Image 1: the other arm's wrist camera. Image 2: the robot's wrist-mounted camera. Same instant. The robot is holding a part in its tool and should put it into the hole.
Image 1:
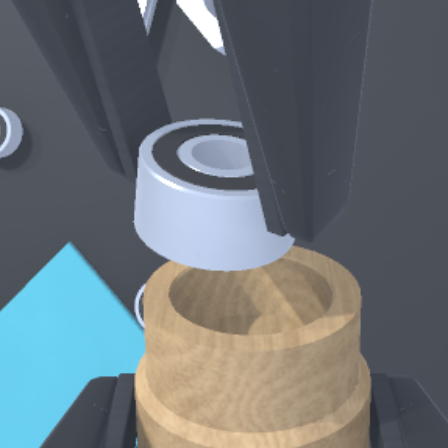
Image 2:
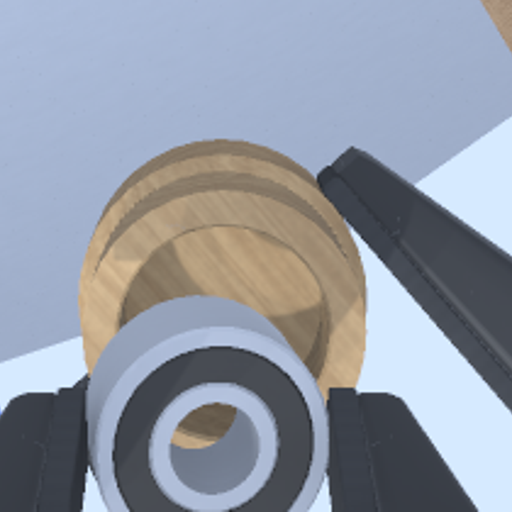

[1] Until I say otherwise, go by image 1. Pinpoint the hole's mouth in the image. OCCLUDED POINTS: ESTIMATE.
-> (251,289)
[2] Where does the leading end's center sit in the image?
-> (215,222)
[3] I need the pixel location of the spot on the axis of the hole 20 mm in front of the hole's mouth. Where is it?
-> (250,138)
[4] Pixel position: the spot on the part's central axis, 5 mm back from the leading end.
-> (219,187)
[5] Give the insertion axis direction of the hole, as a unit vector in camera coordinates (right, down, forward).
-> [0.01, 0.97, 0.25]
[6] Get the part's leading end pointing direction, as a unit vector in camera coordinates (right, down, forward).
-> [-0.11, 0.92, 0.37]
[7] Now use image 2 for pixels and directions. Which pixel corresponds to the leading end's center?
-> (195,406)
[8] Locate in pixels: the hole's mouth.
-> (224,332)
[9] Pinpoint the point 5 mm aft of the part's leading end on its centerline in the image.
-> (205,428)
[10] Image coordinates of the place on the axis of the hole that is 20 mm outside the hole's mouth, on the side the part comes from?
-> (227,406)
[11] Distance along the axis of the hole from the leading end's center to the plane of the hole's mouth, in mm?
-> 9.6 mm
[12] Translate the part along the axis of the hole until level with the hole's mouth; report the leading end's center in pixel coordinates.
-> (196,371)
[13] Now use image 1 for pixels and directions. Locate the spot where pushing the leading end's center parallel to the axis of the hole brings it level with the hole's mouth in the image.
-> (216,294)
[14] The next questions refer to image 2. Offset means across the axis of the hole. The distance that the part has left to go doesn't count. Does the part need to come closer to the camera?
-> Yes.
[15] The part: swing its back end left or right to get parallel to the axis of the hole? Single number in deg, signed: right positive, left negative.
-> -10
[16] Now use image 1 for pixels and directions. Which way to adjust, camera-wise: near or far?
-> Far.
